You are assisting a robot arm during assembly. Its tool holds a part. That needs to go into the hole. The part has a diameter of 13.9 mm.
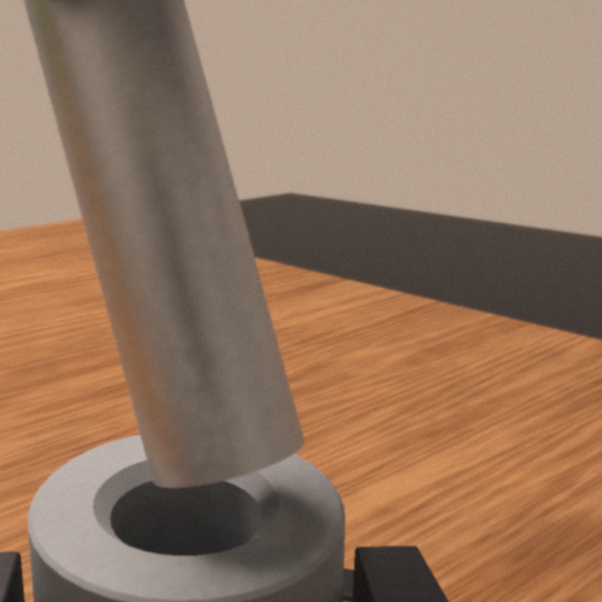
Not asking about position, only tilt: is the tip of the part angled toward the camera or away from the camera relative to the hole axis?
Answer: Toward
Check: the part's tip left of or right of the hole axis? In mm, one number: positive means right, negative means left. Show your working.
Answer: Tip at (228, 459), hole at (185, 500)
Gap along the axis ≈ 5.2 mm
Pushed straight in, it lands at (228, 511)
Its miss has a component of 42.7 px right
Scale that way ≈ 10.95 px/mm
Offset = 42.7 / 10.95 = 3.9 mm
Answer: 3.9
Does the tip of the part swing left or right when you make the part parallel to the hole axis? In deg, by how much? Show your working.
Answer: Tip at (228, 459)
30 mm back along its center line: (139, 133)
If it were straight, that would be at (225, 116)
The difference has a component of 88.5 px left
At about 11.87 px/mm, that's 88.5 / 11.87 = 7.5 mm
Its tail end leans asin(7.5 / 30) = 14° that way, so its tip points right
Answer: Left, 14 degrees
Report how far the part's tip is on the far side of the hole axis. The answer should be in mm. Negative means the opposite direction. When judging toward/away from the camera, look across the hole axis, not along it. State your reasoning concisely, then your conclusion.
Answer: Tip at (228, 459), hole at (185, 500)
Gap along the axis ≈ 5.2 mm
Pushed straight in, it lands at (228, 511)
Its miss has a component of 12.1 px toward the camera
Scale that way ≈ 6.0 px/mm
Offset = 12.1 / 6.0 = 2.0 mm
Answer: -2.0
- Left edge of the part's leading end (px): (152, 479)
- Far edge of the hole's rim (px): (186, 462)
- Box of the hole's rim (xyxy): [109, 462, 262, 545]
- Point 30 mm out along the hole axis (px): (178, 179)
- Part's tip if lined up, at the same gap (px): (184, 448)
